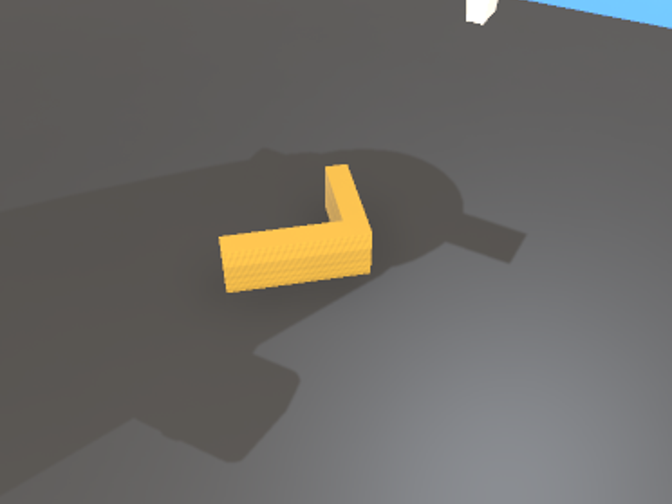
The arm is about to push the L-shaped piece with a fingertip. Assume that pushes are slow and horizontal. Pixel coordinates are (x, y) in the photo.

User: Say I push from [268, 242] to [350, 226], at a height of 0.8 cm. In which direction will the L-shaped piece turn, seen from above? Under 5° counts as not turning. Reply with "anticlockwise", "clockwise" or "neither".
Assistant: clockwise
